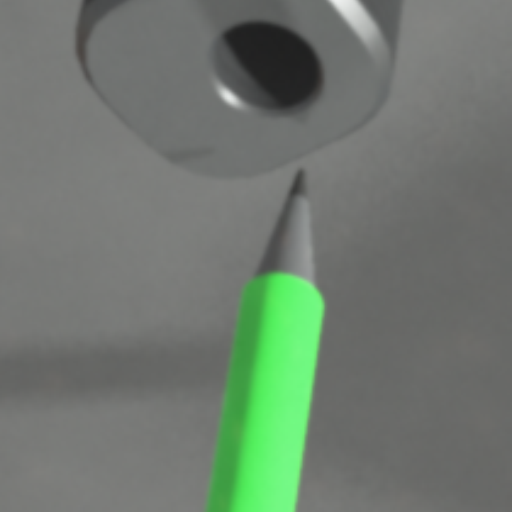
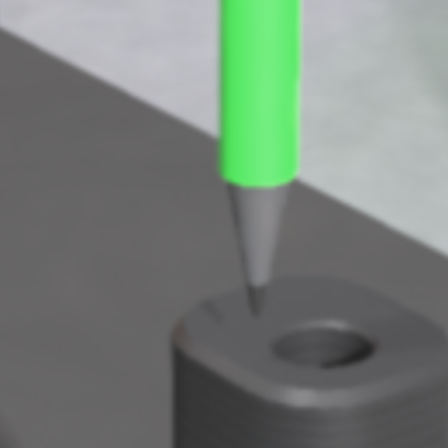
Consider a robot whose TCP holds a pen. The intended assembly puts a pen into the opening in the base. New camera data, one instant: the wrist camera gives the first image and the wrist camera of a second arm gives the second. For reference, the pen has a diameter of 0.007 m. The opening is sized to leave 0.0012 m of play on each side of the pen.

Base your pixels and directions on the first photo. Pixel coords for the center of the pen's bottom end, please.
(301, 171)

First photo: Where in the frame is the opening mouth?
(265, 71)

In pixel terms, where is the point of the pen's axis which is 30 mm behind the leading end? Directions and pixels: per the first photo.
(257, 456)

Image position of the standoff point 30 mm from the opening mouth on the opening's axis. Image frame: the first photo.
(216, 358)

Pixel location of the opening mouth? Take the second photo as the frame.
(323, 344)

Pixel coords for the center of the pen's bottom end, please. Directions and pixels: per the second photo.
(256, 316)

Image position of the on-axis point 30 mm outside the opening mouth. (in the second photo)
(331, 34)

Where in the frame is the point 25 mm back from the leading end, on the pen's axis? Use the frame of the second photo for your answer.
(259, 54)

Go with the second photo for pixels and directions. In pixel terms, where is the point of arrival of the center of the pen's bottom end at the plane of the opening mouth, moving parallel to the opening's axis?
(256, 361)

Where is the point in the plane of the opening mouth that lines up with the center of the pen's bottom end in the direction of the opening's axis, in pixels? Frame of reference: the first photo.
(307, 132)

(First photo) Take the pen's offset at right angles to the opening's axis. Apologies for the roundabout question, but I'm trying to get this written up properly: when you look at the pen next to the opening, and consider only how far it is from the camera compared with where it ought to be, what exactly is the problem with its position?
It's too far from the camera

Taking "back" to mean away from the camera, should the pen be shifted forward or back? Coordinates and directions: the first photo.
forward

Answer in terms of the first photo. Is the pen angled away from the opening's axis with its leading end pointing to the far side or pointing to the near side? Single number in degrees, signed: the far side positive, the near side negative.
0

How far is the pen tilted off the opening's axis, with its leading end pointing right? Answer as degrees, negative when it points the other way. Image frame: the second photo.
0
